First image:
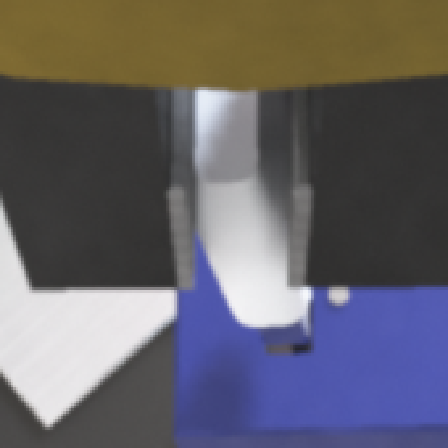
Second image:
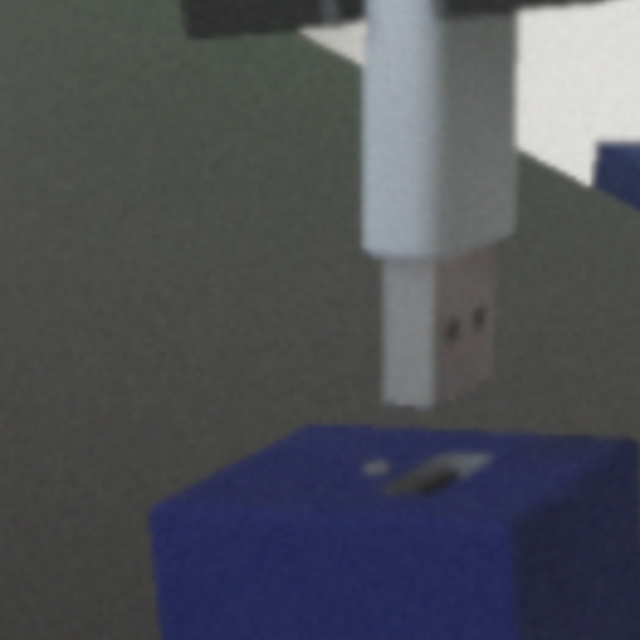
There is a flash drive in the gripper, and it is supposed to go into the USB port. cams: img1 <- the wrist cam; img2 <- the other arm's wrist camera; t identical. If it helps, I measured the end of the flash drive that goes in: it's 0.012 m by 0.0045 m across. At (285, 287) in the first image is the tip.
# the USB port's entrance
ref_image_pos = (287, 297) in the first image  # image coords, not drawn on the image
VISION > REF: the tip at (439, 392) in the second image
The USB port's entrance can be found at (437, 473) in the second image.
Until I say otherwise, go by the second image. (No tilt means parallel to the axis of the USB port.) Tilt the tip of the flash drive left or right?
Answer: Right
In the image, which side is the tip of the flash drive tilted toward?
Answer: Left
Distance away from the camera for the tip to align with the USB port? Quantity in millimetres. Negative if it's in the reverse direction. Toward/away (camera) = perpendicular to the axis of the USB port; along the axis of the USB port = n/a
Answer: -1.3
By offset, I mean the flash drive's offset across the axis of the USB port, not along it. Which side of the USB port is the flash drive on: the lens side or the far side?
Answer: the far side
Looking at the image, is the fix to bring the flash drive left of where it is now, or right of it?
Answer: The fix is to bring it left.
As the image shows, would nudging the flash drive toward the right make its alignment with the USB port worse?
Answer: Yes
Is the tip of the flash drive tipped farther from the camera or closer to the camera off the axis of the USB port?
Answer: farther
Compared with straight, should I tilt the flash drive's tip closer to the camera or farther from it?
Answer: Closer to the camera.
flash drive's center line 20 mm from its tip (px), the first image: (258, 207)
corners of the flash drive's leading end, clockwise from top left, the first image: (262, 233), (306, 230), (309, 343), (263, 346)
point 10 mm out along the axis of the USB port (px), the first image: (283, 260)
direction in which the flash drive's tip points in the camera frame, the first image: [0.17, 0.35, 0.92]
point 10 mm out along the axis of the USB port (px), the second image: (428, 350)
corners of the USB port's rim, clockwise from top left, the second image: (375, 492), (440, 453), (496, 456), (433, 495)
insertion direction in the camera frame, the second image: [0.05, 0.96, 0.29]
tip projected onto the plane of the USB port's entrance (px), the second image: (444, 469)
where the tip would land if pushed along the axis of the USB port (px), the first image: (288, 310)
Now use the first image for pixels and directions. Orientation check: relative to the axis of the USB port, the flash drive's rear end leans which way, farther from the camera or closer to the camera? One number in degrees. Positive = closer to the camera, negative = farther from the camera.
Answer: 0
